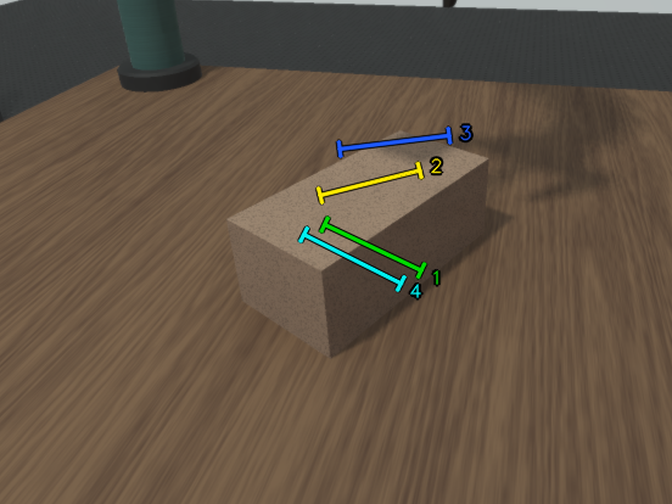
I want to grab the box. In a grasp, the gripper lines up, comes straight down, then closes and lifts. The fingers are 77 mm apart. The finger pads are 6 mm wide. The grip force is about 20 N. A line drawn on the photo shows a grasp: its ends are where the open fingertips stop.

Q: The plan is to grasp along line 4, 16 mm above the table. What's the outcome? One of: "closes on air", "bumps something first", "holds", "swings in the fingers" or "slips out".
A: holds
